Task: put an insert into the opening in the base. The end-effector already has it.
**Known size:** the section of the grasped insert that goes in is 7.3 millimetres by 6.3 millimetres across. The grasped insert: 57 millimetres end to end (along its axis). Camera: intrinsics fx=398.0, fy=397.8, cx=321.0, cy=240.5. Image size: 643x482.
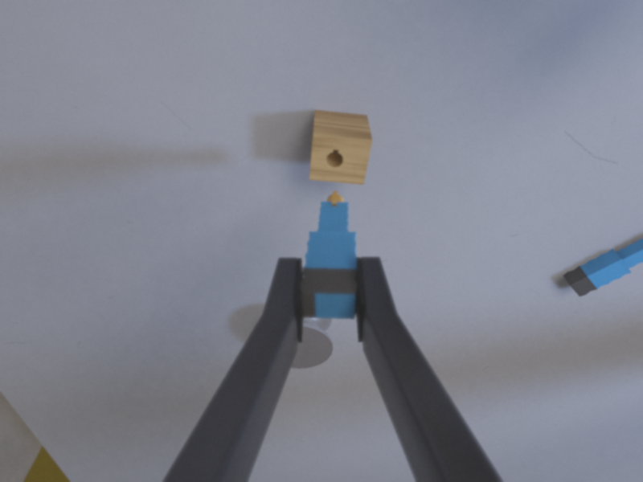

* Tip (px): (335, 201)
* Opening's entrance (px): (334, 160)
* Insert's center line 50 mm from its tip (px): (329, 289)
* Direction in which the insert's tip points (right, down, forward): [0.06, -0.54, 0.84]
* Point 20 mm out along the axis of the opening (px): (335, 186)
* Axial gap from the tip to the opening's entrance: 20.4 mm
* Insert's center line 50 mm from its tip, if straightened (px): (338, 303)
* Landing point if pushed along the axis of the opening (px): (334, 173)
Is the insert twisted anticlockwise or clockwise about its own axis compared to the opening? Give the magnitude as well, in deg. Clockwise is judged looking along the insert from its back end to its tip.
Anticlockwise, 6.9 degrees
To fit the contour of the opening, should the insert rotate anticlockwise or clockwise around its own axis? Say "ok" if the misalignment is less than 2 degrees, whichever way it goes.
Clockwise
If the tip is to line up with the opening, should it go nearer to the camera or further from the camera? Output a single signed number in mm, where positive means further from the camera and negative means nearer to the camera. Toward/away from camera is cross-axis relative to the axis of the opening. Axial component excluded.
-6.0
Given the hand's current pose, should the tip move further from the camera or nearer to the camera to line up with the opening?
Nearer
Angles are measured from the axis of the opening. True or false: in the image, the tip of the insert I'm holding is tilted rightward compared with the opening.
True
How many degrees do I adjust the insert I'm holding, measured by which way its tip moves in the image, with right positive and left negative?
-2.6°
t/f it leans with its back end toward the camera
true
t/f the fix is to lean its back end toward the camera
false
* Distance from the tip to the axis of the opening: 6.0 mm
